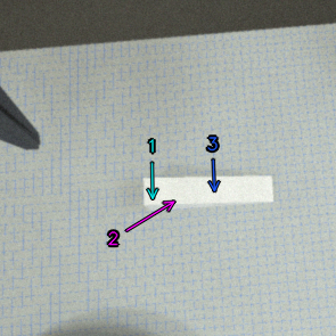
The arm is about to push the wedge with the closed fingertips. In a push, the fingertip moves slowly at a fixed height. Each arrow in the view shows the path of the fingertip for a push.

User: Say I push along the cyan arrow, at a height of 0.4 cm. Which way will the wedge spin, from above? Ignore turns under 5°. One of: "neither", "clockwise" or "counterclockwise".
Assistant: counterclockwise
